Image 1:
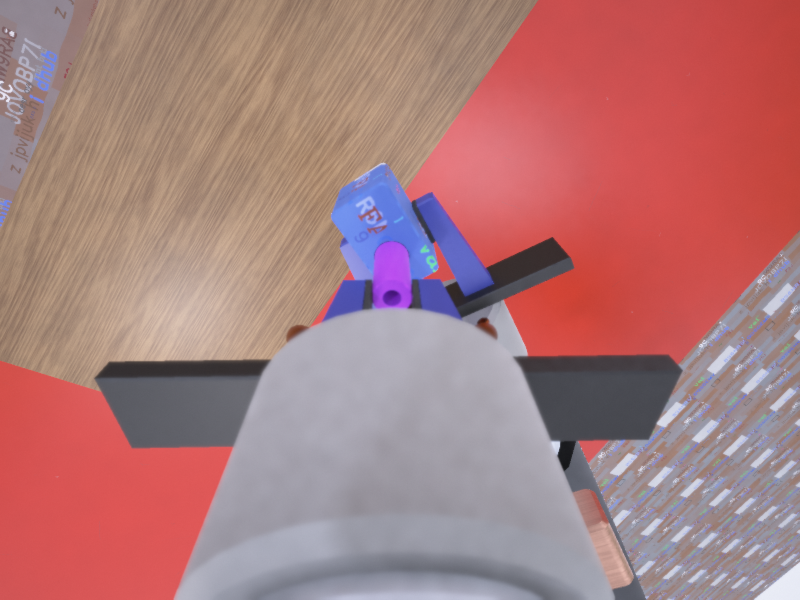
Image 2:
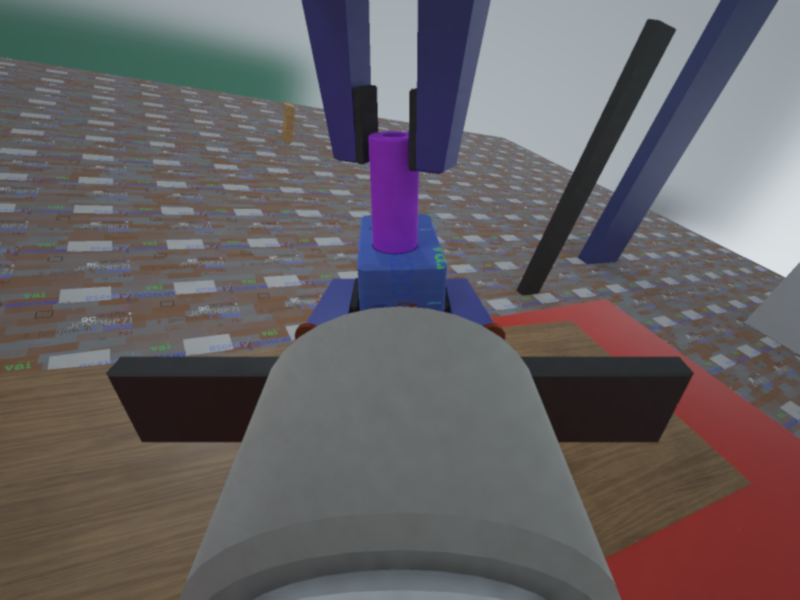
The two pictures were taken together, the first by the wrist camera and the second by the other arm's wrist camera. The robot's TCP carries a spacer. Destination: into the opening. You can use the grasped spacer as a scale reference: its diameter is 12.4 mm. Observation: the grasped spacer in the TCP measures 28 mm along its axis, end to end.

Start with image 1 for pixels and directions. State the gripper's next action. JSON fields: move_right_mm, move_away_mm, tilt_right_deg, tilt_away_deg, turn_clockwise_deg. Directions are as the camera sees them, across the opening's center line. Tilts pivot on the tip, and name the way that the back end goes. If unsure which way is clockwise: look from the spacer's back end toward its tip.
{"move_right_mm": 0.0, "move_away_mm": 0.0, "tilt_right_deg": 0, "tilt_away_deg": 0, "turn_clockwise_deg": 0}
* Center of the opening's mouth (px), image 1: [391, 257]
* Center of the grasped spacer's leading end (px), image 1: [391, 257]
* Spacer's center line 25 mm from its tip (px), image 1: [392, 292]
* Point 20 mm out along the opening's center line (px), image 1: [391, 284]
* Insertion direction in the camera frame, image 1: [-0.02, -0.53, 0.85]
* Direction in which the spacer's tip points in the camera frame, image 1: [-0.02, -0.53, 0.85]
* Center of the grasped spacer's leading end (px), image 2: [395, 244]
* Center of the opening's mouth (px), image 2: [395, 244]
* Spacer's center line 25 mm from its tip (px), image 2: [394, 149]
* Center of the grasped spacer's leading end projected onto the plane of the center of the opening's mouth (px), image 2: [395, 244]
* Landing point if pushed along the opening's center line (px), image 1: [391, 257]
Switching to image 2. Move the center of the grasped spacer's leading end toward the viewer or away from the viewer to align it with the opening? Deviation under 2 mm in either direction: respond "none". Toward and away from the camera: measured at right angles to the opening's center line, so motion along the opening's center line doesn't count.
none
